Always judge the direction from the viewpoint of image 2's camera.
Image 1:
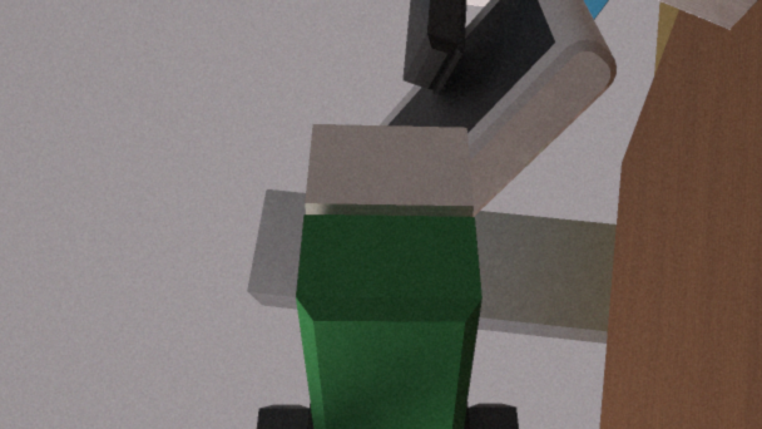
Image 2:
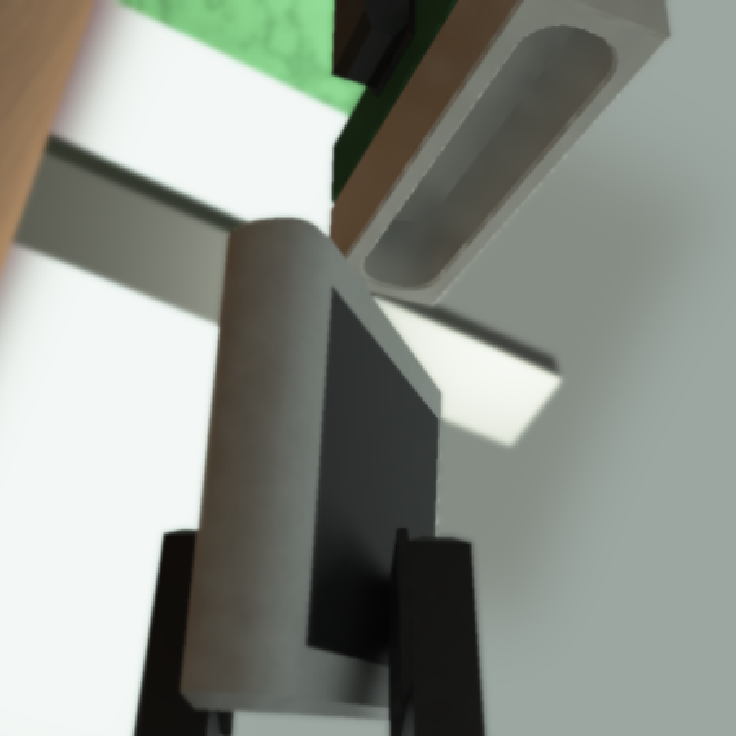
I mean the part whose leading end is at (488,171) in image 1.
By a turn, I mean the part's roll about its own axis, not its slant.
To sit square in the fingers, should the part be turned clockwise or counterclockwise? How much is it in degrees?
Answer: 20 degrees clockwise
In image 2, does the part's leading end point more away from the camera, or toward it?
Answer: away
